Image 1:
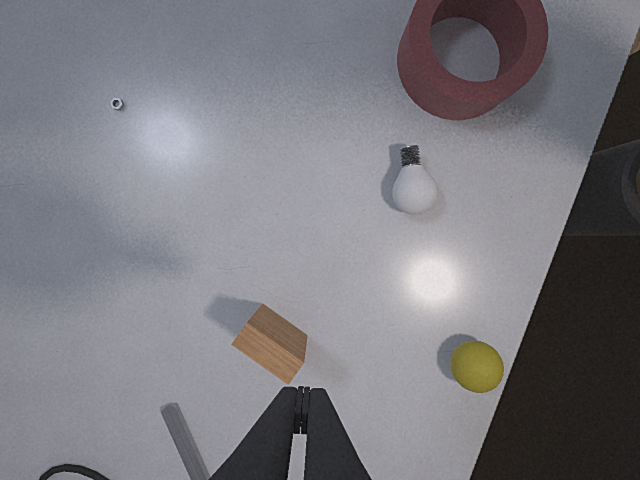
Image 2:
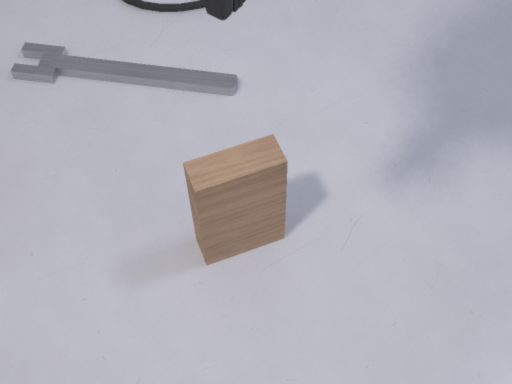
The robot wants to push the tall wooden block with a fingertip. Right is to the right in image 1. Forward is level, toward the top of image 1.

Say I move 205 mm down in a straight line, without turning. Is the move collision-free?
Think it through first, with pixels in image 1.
Path of the gripper's tip: (303, 395) to (313, 301)
Height above the table: 216 mm to 11 mm
Nothing is in the way.
Answer: Yes
